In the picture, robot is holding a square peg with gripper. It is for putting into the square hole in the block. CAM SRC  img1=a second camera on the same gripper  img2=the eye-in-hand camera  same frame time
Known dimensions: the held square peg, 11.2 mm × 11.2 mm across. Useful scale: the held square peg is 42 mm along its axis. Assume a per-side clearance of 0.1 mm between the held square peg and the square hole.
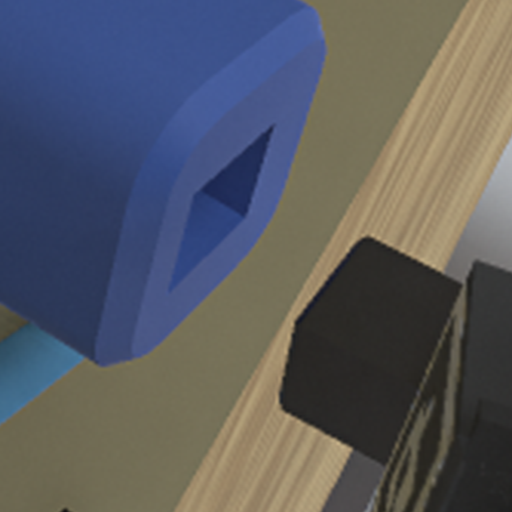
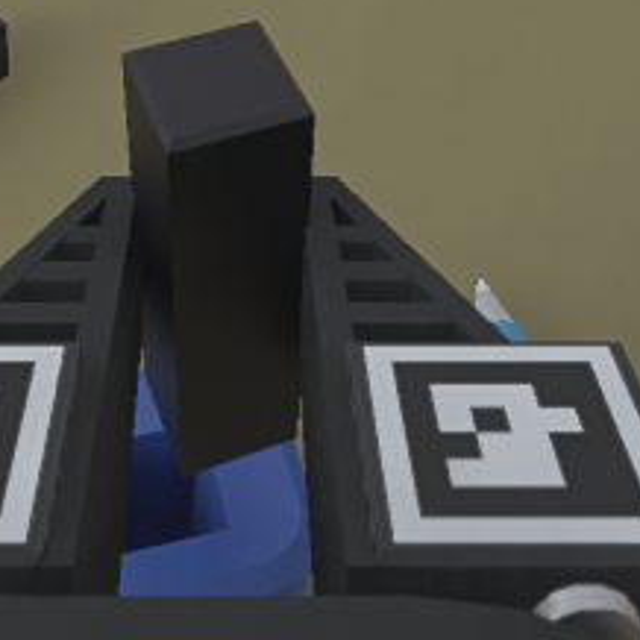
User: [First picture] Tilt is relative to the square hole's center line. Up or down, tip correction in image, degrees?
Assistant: Up 3.4°
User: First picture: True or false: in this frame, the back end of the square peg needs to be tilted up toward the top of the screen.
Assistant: False
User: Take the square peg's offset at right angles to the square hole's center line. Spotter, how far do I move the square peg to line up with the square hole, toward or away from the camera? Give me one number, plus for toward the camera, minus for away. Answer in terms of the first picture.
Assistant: +4.1 mm
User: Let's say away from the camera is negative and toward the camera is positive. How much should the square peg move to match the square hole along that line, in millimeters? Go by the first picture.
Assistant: +4.1 mm
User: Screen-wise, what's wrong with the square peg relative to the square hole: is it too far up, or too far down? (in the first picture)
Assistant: It's too far down on the screen.
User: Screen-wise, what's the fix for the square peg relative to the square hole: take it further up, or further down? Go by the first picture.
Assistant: Take it further up on the screen.
